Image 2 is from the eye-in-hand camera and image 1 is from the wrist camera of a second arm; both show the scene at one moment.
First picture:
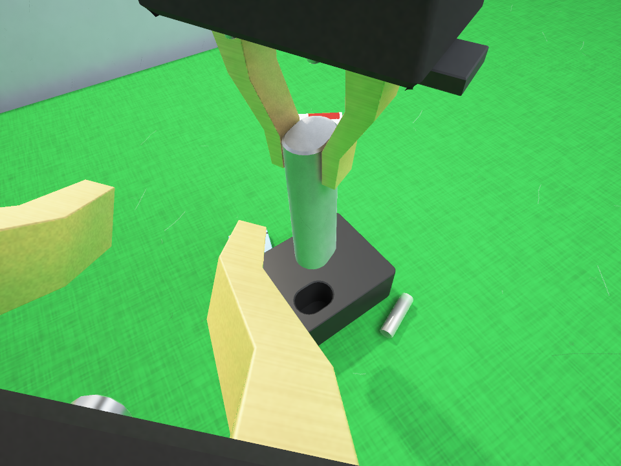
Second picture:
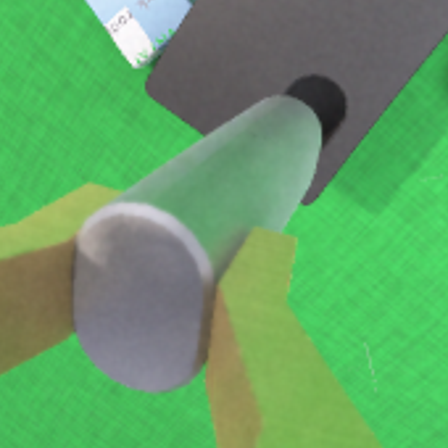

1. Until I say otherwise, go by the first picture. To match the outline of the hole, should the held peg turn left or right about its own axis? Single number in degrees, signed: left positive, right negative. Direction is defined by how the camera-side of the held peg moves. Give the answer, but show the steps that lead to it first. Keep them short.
Across its tip, its midline runs from (303, 245) to (328, 257)
Matched to the hole, that would run from (307, 242) to (324, 261)
So it's rolled about 22° right
Answer: +22

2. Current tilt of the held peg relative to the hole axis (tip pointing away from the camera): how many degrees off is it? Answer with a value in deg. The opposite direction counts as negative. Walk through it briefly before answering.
If it were straight, the held peg would be seen about 35° from end-on
It's seen about 37° from end-on
Its tail end leans 37 - 35 = 2° away from the camera, so its tip points toward the camera
Answer: -2

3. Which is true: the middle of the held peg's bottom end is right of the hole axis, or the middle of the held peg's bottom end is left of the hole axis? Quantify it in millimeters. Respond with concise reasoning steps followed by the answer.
Tip at (315, 251), hole at (313, 297)
Gap along the axis ≈ 57.9 mm
Pushed straight in, it lands at (317, 294)
Its miss has a component of 3.4 px right
Scale that way ≈ 1.29 px/mm
Offset = 3.4 / 1.29 = 2.6 mm
Answer: Right, 2.6 mm

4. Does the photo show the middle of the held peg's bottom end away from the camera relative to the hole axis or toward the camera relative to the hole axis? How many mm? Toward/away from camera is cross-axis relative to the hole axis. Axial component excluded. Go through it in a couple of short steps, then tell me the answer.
The first picture: tip at (315, 251), hole at (313, 297)
The second picture: tip at (279, 149), hole at (307, 116)
Let g be the gap along the axis, d the offset away from the first picture's camera, and s the offset to the right in the first picture
s ≈ 2.7 mm
In the first picture it looks 29.4 mm out along the axis: 0.48 g + 0.88 d - 0.01 s = 29.4
In the second picture it looks 11.9 mm out along the axis: 0.26 g - 0.49 d - 0.83 s = 11.9
Solving: g = 57.9 mm, d = 1.9 mm
Answer: Away, 1.9 mm

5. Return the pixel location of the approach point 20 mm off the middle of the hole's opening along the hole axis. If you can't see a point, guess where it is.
(313, 283)

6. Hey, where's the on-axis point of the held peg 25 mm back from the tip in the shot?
(314, 227)

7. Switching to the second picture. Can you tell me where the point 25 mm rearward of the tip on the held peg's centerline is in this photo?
(255, 174)

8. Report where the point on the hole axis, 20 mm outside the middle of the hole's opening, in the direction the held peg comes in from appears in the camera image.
(297, 128)

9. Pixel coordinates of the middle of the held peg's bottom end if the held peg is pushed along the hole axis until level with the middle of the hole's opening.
(312, 109)

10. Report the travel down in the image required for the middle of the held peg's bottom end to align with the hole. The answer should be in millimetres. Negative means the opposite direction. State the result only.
+2.7

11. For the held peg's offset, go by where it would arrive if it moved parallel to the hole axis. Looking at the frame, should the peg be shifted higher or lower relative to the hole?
Lower

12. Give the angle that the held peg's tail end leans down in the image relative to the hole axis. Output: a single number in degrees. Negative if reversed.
-1
